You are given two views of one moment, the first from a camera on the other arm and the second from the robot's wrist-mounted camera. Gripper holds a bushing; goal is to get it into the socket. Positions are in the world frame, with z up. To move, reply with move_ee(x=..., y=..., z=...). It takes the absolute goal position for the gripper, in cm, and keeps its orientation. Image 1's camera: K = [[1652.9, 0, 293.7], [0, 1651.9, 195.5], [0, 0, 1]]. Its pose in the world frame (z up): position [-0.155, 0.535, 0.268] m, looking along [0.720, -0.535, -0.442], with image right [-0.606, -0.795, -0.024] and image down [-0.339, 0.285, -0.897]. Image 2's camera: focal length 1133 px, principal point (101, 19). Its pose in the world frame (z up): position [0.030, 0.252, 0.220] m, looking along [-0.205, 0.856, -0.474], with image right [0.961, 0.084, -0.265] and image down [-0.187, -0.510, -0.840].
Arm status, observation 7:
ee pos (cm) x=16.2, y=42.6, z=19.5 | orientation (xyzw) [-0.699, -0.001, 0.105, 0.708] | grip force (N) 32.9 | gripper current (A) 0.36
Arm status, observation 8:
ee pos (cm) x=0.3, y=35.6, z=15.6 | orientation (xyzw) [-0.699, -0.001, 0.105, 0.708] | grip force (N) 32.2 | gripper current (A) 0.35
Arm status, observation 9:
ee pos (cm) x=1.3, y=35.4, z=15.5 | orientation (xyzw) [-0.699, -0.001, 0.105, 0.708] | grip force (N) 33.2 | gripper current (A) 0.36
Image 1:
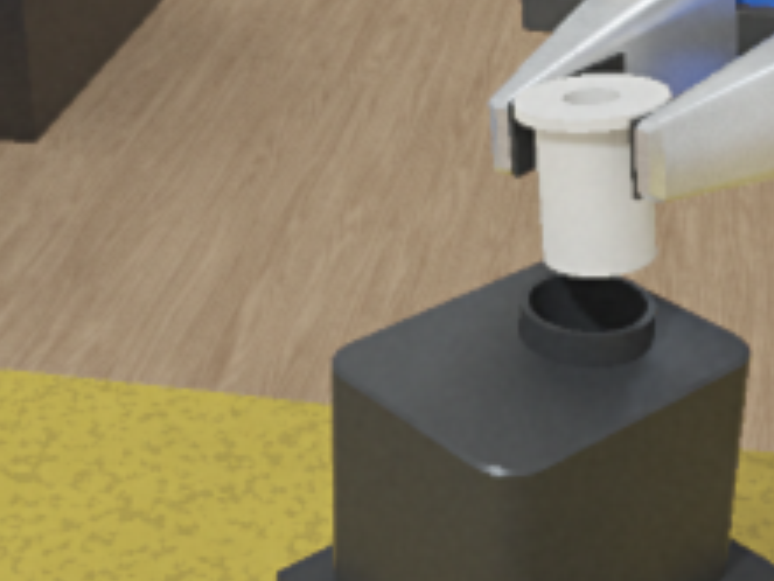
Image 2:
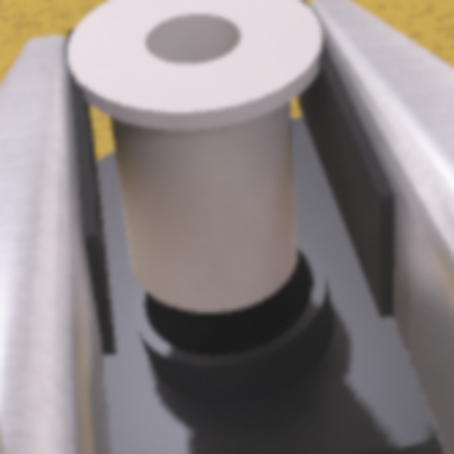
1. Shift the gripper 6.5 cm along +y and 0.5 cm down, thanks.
move_ee(x=1.3, y=41.9, z=15.0)

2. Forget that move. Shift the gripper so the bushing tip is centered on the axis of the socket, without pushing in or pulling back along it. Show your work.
Now at x=1.3, y=35.4, z=15.5
Move by x=0.0, y=0.2, z=0.0
x: 1.3 + 0.0 = 1.3
y: 35.4 + 0.2 = 35.6
z: 15.5 + 0.0 = 15.5
Final answer: move_ee(x=1.3, y=35.6, z=15.5)

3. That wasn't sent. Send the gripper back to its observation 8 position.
move_ee(x=0.3, y=35.6, z=15.6)

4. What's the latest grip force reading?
33.2 N
